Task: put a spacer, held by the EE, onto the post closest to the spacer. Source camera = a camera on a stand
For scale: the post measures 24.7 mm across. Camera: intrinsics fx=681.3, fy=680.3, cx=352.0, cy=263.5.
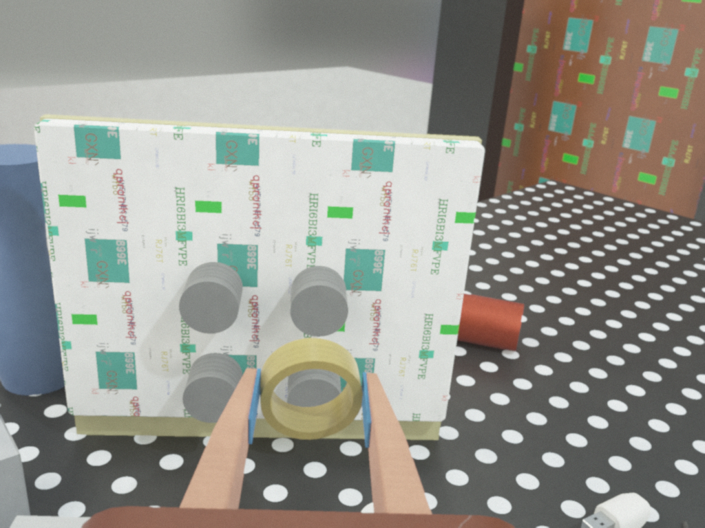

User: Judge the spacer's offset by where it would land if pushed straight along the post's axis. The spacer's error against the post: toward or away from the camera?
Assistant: Away
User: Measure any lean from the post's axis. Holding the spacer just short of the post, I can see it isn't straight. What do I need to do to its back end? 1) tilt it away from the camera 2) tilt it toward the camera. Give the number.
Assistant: 2
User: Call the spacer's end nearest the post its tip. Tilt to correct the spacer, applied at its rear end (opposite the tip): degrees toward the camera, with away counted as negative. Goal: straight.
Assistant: 6°
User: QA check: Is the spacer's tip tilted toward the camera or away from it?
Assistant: The tip is tilted 6° toward the camera.
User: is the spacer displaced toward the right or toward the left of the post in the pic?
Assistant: toward the left
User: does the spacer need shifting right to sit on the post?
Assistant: yes
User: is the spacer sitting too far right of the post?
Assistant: no
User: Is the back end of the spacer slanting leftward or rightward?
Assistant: It slants rightward.
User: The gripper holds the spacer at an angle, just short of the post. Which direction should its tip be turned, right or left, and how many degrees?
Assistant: Right, 3 degrees
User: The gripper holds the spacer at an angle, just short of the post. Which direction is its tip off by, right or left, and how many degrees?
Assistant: Left, 3 degrees
